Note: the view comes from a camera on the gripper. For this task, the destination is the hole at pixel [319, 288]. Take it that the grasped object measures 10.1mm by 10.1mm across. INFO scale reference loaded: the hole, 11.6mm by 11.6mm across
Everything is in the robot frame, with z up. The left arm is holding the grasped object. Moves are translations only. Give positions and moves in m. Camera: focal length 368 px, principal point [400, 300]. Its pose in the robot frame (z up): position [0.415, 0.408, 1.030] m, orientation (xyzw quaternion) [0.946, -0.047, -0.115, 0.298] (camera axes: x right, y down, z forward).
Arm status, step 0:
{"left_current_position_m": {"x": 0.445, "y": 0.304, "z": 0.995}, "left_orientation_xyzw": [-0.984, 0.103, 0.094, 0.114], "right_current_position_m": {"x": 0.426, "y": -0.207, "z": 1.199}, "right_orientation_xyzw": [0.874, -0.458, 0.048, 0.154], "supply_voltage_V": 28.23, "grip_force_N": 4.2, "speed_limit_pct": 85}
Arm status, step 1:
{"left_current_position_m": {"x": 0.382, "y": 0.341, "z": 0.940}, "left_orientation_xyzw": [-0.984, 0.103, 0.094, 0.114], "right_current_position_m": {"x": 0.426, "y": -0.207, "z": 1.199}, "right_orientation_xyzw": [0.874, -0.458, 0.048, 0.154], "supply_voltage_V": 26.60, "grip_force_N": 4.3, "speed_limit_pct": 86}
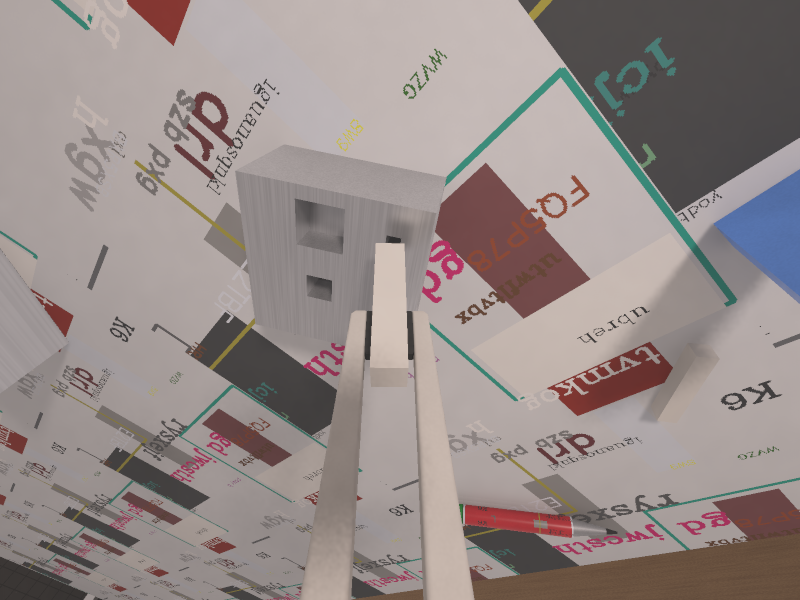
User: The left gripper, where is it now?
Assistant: {"x": 0.382, "y": 0.341, "z": 0.940}
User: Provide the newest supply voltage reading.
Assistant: 26.60 V
